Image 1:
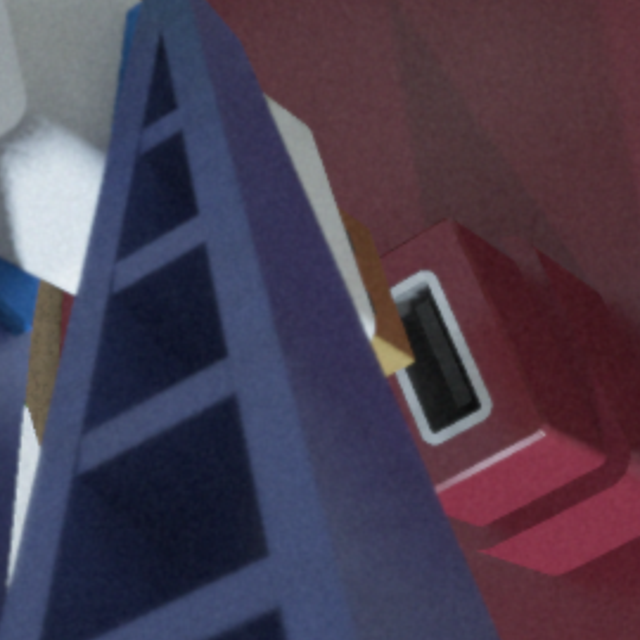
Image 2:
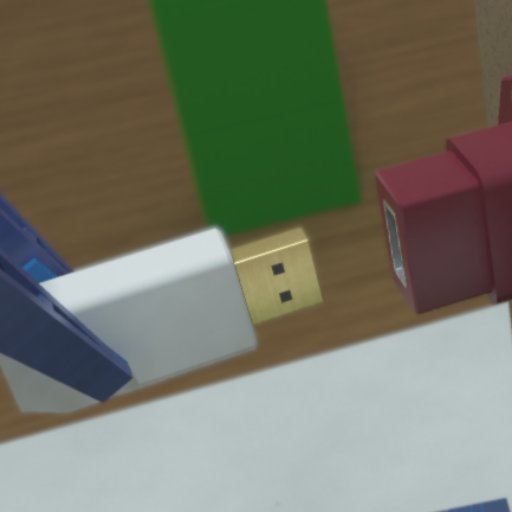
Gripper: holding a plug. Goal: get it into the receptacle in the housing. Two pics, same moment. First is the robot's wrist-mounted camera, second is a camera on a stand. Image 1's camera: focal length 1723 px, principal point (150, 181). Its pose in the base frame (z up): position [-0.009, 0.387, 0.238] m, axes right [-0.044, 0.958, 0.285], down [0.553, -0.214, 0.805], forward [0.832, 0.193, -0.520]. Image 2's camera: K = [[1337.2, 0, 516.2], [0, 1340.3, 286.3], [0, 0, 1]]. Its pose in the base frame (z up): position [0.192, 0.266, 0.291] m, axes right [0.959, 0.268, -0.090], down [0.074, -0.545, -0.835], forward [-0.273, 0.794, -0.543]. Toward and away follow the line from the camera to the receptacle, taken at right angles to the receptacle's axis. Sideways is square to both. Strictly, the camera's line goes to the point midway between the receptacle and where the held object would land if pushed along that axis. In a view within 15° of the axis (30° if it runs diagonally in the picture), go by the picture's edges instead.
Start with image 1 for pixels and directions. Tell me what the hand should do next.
Tilt the plug's tail end 2 degrees down in the image, pivoting on its leading end. Twist it 3 degrees counterclockwise, as seen from its tail end. Shift the plug 1.2 mm down in the image and 0.6 mm away from the camera. Then push it straight in.
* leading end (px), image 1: (367, 306)
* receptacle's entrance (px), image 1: (429, 356)
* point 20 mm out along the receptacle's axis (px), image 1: (310, 294)
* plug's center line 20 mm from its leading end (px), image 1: (227, 217)
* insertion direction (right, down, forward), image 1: [0.56, 0.30, 0.77]
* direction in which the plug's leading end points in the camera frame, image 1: [0.56, 0.35, 0.75]
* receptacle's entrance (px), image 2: (395, 243)
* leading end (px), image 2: (313, 264)
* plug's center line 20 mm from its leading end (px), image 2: (189, 304)
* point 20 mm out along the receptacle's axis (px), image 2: (273, 278)
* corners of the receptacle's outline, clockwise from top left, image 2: (384, 203), (394, 216), (405, 283), (395, 269)
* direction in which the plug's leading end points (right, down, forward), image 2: [0.92, -0.31, 0.24]
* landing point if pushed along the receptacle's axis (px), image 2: (392, 241)
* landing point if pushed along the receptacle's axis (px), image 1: (441, 346)
